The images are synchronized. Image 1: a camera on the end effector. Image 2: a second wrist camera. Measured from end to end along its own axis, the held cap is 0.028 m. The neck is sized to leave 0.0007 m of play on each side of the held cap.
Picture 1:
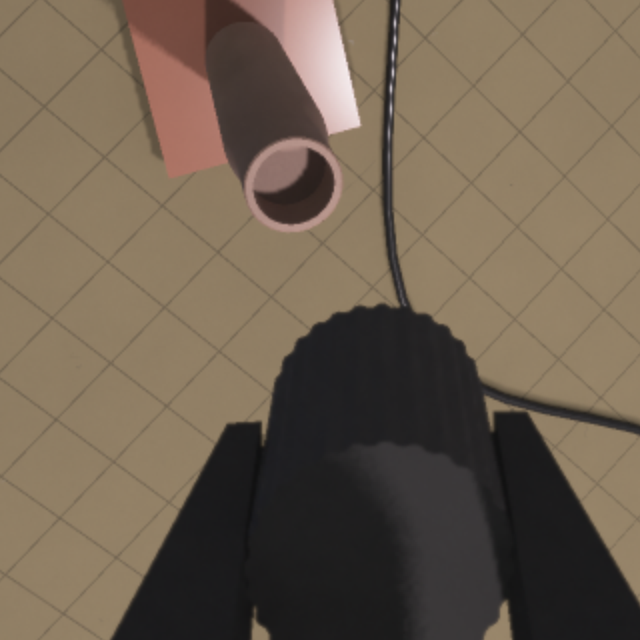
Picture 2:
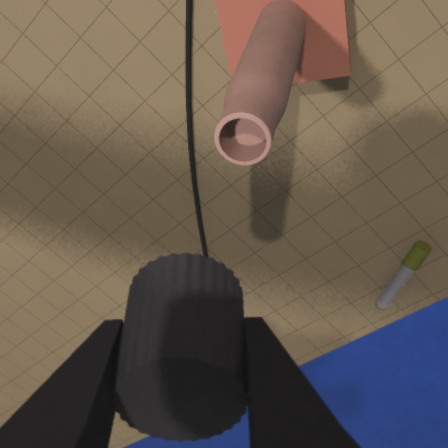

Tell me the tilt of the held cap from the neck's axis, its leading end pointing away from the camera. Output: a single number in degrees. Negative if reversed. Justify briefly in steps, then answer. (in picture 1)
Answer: Leading end at (378, 403)
20 mm back along its center line: (379, 512)
If it were straight, that would be at (419, 509)
The difference has a component of 11.7 px towards the camera
At about 8.95 px/mm, that's 11.7 / 8.95 = 1.3 mm
Its tail end leans asin(1.3 / 20) = 4° that way, so its leading end points away from the camera
So: +4

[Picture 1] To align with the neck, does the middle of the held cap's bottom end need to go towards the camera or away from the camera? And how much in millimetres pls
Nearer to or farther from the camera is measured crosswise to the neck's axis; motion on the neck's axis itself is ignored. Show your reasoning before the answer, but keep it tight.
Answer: Picture 1: leading end at (378, 403), neck at (294, 185)
Picture 2: leading end at (186, 296), neck at (242, 140)
Let g be the gap along the axis, d the offset away from picture 1's camera, and s the offset to the right in picture 1
s ≈ -0.2 mm
In picture 1 it looks 26.8 mm out along the axis: 0.35 g + 0.94 d = 26.8
In picture 2 it looks 34.8 mm out along the axis: 0.49 g - 0.71 d + 0.5 s = 34.8
Solving: g = 73.1 mm, d = 1.3 mm
So: towards, 1.3 mm

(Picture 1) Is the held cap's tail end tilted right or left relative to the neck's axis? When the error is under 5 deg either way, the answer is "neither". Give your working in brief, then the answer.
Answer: Leading end at (378, 403)
20 mm back along its center line: (379, 512)
If it were straight, that would be at (419, 509)
The difference has a component of 38.5 px left
At about 10.51 px/mm, that's 38.5 / 10.51 = 3.7 mm
Its tail end leans asin(3.7 / 20) = 11° that way, so its leading end points right
So: left
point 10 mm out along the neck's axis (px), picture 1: (301, 204)
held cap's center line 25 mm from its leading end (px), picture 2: (181, 390)
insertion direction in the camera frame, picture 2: [0.20, -0.64, 0.75]
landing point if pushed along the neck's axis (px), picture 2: (241, 135)
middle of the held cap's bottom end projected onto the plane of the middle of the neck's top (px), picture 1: (295, 193)

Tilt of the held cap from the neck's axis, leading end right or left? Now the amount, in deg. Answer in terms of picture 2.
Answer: left, 11 deg

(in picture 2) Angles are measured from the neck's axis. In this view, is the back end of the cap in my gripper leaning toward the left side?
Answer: No

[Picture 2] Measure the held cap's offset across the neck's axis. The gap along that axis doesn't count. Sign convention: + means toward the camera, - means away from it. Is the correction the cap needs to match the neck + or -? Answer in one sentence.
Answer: The correction is -.

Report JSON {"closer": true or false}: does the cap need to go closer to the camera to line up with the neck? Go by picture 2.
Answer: {"closer": false}
